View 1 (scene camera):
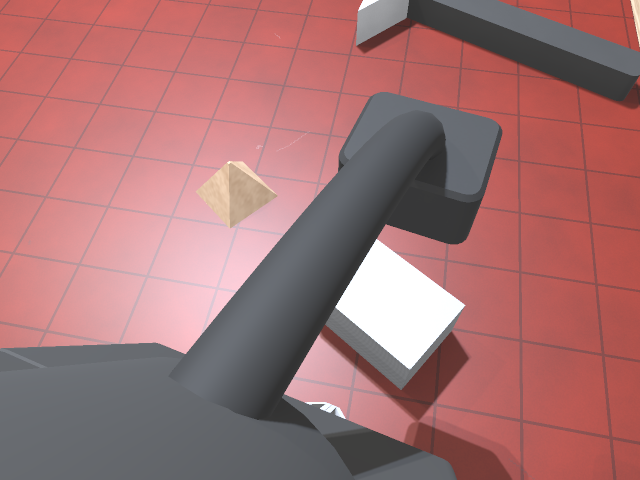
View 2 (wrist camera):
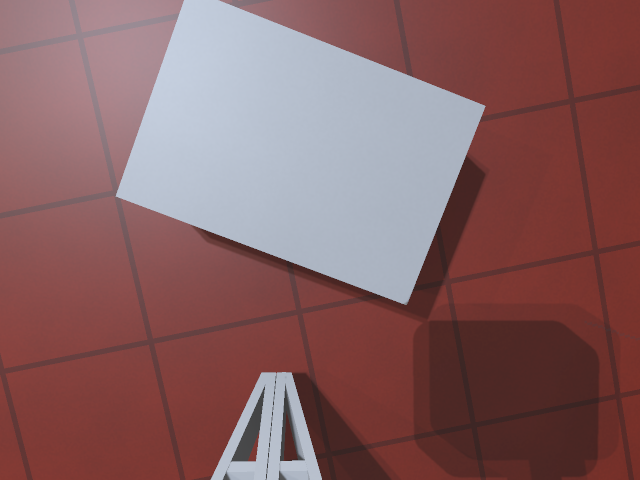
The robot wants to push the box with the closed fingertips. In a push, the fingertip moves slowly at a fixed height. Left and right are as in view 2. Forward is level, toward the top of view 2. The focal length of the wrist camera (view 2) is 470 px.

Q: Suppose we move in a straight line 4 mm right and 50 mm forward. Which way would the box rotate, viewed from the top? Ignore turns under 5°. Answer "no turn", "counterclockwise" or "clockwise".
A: no turn

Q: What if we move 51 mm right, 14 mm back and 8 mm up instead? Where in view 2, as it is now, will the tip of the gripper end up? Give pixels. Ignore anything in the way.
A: (470, 448)
